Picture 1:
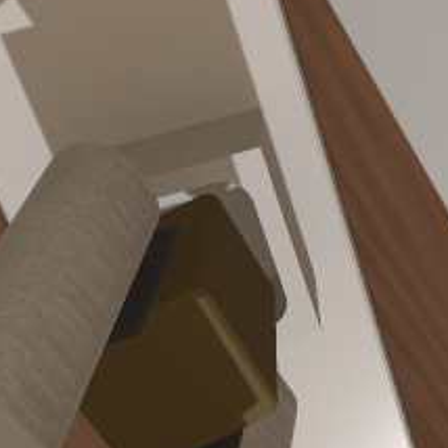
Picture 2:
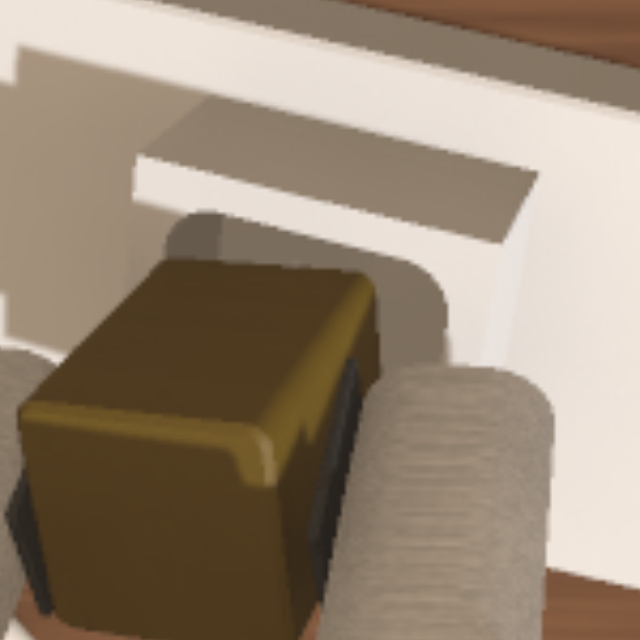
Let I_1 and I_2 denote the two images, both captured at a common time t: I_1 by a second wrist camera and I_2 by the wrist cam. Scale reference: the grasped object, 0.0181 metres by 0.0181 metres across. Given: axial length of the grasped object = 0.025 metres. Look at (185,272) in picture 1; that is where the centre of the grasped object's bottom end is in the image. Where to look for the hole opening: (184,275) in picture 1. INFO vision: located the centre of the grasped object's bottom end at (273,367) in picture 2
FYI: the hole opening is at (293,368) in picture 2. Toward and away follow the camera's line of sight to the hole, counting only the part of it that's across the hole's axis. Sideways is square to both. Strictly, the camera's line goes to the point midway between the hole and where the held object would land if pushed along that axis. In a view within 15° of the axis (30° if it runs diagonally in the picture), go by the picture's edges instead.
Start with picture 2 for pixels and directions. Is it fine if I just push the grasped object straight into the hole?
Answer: Not yet. Twist the grasped object 11 degrees clockwise, as seen from its rear end. Then push it straight in.
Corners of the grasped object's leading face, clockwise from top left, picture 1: (90,250), (211,192), (273,293), (159,348)
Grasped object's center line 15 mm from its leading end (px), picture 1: (175,335)
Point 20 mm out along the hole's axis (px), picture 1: (171,361)
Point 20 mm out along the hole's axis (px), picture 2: (204,496)
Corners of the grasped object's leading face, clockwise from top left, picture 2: (163,260), (370,275), (383,471), (186,450)
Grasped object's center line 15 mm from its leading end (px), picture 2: (206,461)
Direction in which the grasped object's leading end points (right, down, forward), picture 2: [0.09, -0.31, 0.95]
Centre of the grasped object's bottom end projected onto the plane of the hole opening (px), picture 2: (279,358)
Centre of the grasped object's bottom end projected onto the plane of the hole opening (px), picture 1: (185,266)
